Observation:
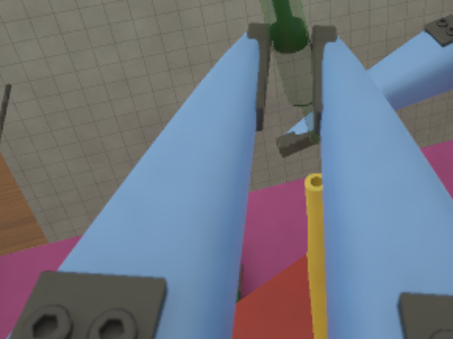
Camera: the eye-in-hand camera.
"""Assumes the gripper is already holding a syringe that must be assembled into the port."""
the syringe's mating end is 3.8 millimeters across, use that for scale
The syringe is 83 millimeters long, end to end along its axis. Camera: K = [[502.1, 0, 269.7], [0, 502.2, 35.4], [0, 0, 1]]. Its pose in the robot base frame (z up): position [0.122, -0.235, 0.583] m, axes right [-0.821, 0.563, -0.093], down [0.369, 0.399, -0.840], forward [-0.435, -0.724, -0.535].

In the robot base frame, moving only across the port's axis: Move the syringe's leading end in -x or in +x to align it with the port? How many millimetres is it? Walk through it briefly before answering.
Move right ≈ -0.5 mm, along [-0.81, 0.59, 0.00]
Move away from the camera ≈ 5.5 mm, along [-0.59, -0.81, 0.00]
x: -0.5 × -0.81 + 5.5 × -0.59 = -2.8 mm
=> 2.8 mm -x
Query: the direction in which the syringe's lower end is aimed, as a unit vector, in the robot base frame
[-0.13, 0.05, -0.99]
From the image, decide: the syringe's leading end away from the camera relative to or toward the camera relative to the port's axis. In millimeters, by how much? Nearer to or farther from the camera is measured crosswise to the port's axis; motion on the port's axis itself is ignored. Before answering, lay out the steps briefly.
Lower end at [315, 142], port at [316, 181]
Gap along the axis ≈ 26.2 mm
Pushed straight in, it lands at [318, 193]
Its miss has a component of 11.5 px toward the camera
Scale that way ≈ 2.09 px/mm
Offset = 11.5 / 2.09 = 5.5 mm
=> 5.5 mm toward
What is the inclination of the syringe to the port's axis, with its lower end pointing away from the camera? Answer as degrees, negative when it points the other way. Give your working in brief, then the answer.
If it were straight, the syringe would be seen about 45° from end-on
It's seen about 44° from end-on
Its back end leans 45 - 44 = 1° toward the camera, so its lower end points away from the camera
=> 1
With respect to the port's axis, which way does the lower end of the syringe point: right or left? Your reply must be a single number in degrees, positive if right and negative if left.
7
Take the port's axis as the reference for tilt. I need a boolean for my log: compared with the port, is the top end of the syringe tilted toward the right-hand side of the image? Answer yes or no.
no
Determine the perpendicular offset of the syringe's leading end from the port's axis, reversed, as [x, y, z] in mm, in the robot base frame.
[-2.8, -4.7, 0.0]
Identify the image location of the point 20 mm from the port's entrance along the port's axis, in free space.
[314, 144]
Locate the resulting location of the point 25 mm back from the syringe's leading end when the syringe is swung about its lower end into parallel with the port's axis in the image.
[312, 85]
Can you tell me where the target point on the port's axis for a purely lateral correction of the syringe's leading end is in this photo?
[313, 131]
